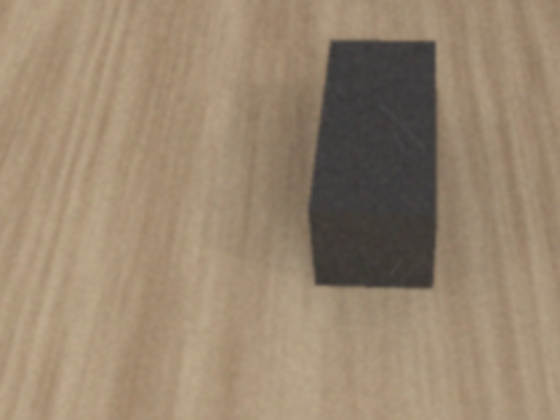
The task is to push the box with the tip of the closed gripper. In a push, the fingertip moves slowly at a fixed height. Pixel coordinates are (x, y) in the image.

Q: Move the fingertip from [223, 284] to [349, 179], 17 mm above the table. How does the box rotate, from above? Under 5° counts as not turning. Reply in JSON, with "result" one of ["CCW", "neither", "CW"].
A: {"result": "CCW"}
